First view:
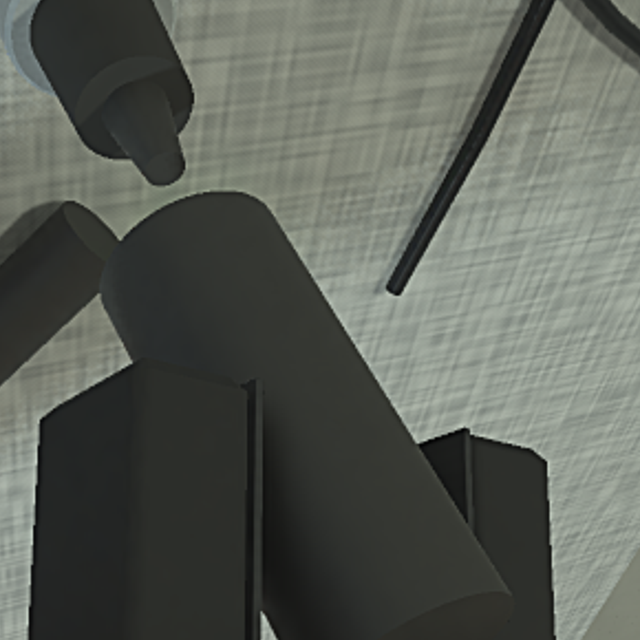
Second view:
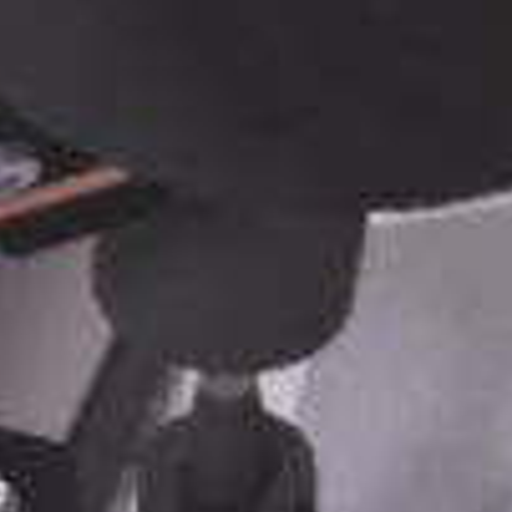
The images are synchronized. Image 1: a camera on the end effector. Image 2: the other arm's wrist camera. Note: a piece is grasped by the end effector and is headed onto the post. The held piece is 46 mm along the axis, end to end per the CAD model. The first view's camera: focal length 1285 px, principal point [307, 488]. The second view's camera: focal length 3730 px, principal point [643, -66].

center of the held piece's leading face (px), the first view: [188, 261]
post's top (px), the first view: [165, 169]
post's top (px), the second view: [227, 377]
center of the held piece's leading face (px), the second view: [222, 281]
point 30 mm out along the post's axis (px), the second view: [226, 77]
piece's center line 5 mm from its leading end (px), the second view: [230, 231]
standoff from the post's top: 12.1 mm
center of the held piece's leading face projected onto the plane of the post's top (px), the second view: [223, 398]
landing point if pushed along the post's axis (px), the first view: [149, 182]

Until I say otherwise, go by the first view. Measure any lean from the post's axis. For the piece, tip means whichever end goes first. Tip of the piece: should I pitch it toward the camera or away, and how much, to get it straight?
Away, 6°

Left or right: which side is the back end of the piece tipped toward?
Right
